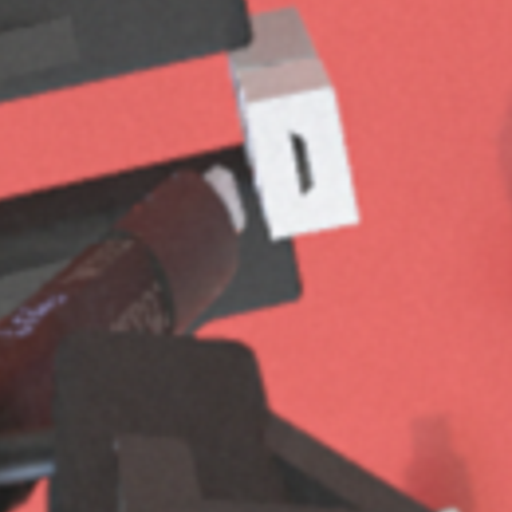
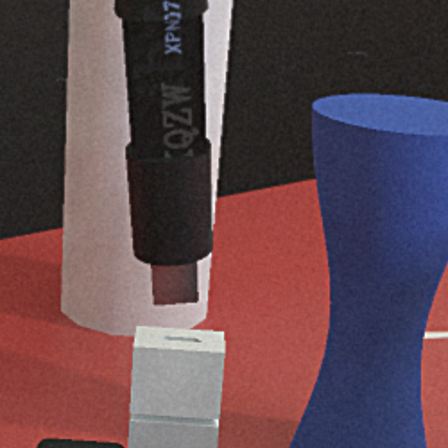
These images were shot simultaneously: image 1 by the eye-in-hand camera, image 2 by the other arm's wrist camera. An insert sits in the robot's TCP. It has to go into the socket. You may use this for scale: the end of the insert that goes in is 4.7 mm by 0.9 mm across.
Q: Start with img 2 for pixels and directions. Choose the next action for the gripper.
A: Swing the insert's back end 5° to the right and 22° further from the camera, pivoting on its tip. Twist it 7° clockwise, as seen from its back end. Move the insert 0.7 mm to the right and 5.4 mm further from the camera. Then guide it straight in.
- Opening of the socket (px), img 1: (302, 163)
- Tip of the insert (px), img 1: (232, 198)
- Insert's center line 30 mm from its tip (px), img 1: (67, 355)
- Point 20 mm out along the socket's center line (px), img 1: (339, 263)
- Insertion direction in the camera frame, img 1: [0.03, -0.18, 0.98]
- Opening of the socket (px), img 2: (179, 338)
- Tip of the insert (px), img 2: (175, 301)
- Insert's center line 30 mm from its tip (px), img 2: (163, 45)
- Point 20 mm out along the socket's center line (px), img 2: (191, 162)
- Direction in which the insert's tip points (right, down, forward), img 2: [0.04, 0.77, 0.64]
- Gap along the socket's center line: 6.4 mm
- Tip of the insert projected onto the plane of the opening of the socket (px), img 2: (172, 357)
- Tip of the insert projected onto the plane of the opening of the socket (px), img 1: (224, 168)

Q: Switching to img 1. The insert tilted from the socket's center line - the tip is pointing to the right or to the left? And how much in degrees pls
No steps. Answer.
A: Right, 21°
